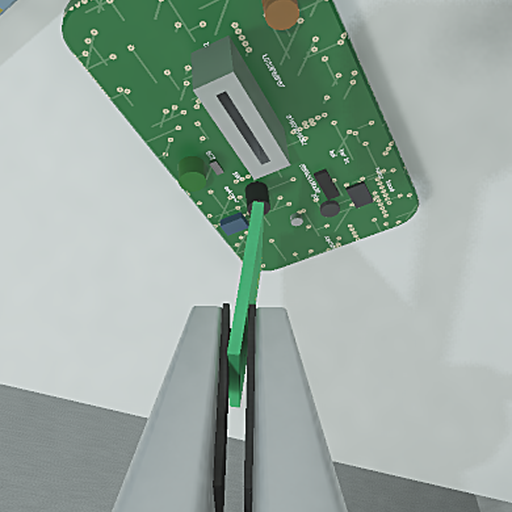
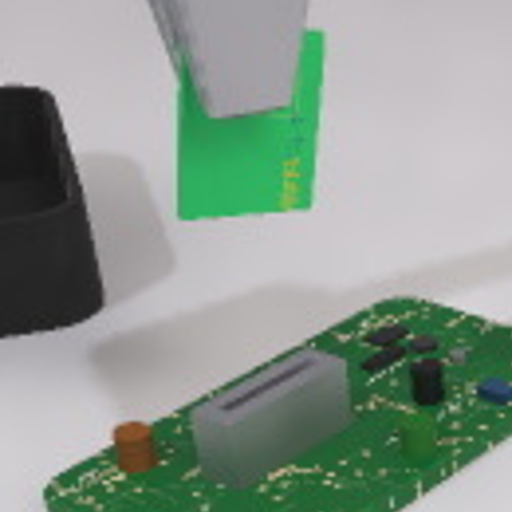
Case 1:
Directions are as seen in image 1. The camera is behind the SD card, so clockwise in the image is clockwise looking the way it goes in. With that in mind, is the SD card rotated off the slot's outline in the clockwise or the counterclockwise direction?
It's rotated off in the clockwise direction.
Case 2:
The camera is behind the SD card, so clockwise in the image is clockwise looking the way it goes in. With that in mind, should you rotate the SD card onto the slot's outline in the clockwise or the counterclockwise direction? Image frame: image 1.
Rotate it in the counterclockwise direction.
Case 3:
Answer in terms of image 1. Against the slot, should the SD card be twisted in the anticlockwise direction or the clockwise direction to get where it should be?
anticlockwise
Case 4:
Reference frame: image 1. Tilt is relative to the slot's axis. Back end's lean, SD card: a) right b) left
b
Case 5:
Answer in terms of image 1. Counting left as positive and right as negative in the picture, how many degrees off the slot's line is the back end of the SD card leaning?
13°
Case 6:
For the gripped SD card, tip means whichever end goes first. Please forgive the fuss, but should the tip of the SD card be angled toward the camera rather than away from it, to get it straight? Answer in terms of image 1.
No
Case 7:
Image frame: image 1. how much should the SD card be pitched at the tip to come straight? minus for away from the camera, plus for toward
-5°
